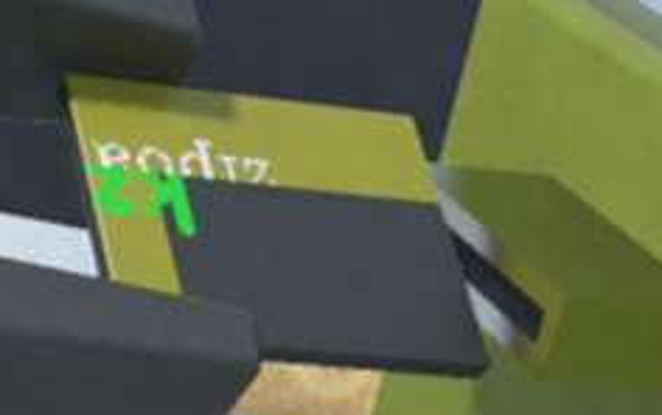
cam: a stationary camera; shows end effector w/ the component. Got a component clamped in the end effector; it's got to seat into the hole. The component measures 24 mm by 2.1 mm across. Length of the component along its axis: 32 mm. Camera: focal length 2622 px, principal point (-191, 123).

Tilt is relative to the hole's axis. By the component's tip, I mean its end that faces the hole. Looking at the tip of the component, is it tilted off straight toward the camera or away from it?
Away
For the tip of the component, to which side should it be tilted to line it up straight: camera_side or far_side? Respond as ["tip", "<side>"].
["tip", "camera_side"]
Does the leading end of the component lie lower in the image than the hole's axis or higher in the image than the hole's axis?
higher
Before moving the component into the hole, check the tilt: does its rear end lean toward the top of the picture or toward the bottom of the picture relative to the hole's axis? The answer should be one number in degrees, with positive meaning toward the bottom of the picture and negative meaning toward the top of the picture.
0
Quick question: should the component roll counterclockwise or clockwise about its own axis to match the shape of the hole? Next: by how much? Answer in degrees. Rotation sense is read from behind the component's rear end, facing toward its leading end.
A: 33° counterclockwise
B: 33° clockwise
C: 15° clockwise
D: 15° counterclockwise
A
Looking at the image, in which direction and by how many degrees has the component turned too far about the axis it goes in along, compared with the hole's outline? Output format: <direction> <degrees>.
clockwise 33
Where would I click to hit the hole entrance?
(469, 264)
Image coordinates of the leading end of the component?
(445, 244)
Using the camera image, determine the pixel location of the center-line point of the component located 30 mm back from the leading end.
(112, 209)
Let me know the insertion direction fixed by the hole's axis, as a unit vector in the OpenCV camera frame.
[0.96, 0.10, 0.25]
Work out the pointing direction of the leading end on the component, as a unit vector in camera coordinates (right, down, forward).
[0.93, 0.10, 0.35]
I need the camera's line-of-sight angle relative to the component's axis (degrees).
56°
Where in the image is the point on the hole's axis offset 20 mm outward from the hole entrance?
(239, 242)
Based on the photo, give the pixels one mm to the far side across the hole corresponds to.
6.2
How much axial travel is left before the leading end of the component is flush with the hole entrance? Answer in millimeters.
2.1 mm
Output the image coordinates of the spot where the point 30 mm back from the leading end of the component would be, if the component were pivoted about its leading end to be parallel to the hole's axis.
(95, 211)
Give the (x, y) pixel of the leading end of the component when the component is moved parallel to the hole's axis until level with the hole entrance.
(469, 246)
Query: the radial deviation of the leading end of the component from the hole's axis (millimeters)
1.4 mm
